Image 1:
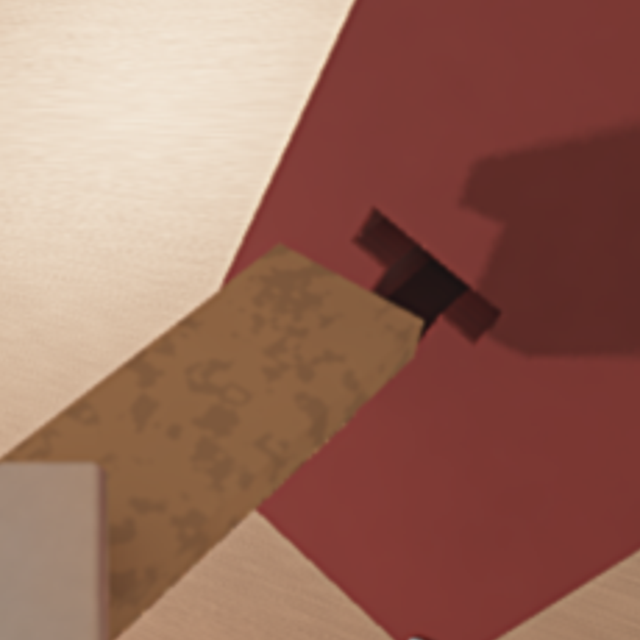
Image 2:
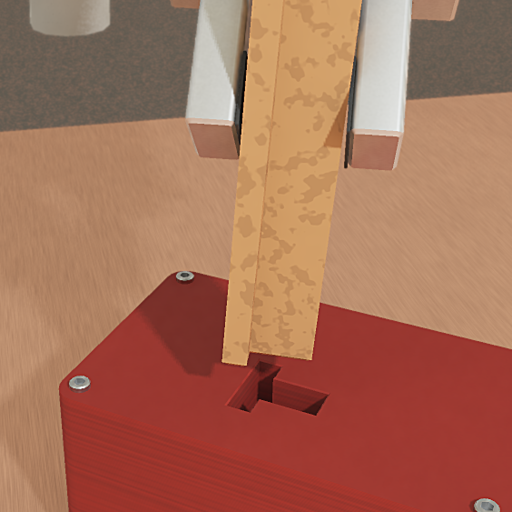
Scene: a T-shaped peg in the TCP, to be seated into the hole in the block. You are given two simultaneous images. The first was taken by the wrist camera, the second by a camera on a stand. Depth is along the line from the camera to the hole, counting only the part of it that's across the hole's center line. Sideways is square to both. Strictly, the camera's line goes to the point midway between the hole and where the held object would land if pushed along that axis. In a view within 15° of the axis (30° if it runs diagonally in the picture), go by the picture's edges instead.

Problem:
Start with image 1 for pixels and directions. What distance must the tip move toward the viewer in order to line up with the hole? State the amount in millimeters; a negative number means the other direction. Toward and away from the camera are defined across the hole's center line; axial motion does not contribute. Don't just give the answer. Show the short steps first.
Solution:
Image 1: tip at (342, 339), hole at (398, 312)
Image 2: tip at (269, 346), hole at (282, 392)
Let g be the gap along the axis, d the offset away from image 1's camera, and s the offset downward in image 1
s ≈ -2.2 mm
In image 1 it looks 7.3 mm out along the axis: 0.68 g + 0.73 d + 0.01 s = 7.3
In image 2 it looks 10.8 mm out along the axis: 0.8 g - 0.3 d + 0.52 s = 10.8
Solving: g = 13.9 mm, d = -2.9 mm
Final answer: -2.9
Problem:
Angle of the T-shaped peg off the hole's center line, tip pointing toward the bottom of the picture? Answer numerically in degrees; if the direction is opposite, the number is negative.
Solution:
0
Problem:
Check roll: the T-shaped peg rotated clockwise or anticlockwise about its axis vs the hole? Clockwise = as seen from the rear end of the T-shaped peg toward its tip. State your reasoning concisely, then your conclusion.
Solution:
Across its tip, its midline runs from (285, 306) to (403, 373)
Matched to the hole, that would run from (289, 292) to (396, 386)
So it's rolled about 17° anticlockwise
Final answer: Anticlockwise
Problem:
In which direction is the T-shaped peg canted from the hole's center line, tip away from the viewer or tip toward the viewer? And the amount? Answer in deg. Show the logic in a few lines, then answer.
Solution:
If it were straight, the T-shaped peg would be seen about 46° from end-on
It's seen about 50° from end-on
Its rear end leans 50 - 46 = 4° away from the viewer, so its tip points toward the viewer
Final answer: Toward, 4°
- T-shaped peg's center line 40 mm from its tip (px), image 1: (125, 528)
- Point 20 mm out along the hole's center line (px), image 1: (314, 386)
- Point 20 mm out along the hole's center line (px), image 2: (285, 325)
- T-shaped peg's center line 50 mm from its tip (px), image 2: (290, 162)
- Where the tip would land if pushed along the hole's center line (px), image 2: (268, 392)
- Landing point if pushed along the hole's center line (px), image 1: (400, 289)
